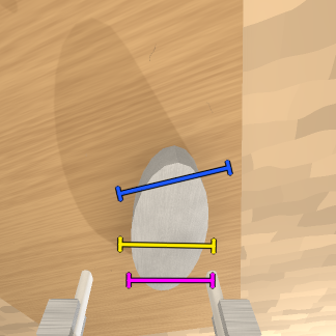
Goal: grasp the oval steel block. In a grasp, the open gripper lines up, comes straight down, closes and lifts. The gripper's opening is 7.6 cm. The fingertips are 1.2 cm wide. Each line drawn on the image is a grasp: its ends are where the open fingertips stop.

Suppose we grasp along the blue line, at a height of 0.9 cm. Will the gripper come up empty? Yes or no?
Yes
